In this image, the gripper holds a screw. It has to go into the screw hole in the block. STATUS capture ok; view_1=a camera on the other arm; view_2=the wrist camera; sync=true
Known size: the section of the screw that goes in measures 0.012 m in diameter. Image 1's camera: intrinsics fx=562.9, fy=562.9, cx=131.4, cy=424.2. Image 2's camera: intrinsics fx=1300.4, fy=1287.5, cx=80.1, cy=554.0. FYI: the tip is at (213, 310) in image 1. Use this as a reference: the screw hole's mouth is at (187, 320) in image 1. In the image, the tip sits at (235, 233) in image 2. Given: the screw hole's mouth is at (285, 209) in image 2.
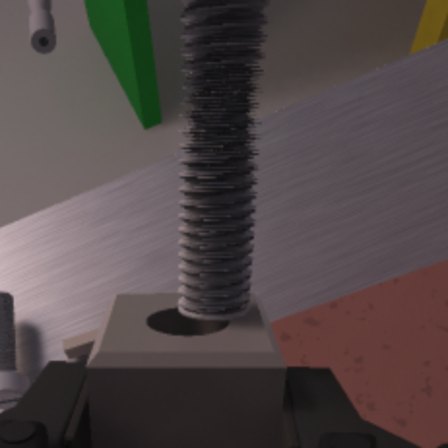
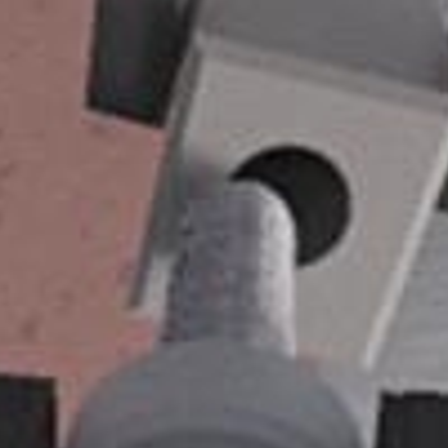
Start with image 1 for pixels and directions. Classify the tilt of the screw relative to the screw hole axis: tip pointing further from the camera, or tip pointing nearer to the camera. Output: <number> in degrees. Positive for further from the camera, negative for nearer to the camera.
-1

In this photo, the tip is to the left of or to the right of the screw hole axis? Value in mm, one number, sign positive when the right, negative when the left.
+4.1

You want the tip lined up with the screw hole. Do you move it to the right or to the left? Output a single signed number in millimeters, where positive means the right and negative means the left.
-4.1

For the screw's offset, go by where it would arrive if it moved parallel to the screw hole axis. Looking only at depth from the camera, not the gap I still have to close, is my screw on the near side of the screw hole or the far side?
It's on the far side.

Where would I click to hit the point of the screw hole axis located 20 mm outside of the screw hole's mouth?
(190, 186)

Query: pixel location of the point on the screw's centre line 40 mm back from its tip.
(224, 12)

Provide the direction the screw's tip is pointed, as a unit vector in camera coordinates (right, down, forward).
[0.04, 0.87, 0.48]

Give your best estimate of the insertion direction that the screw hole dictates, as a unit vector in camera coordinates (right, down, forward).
[0.03, 0.86, 0.50]

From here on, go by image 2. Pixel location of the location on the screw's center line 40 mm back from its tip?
(216, 430)

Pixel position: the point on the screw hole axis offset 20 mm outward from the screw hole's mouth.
(284, 287)

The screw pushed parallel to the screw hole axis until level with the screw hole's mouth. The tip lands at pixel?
(235, 231)

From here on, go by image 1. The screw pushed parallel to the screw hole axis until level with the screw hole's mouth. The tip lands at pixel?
(213, 313)

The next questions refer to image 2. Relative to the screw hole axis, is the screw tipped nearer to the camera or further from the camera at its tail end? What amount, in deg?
further, 1°

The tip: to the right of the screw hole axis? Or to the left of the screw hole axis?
left

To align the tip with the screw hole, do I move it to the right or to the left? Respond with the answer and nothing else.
right
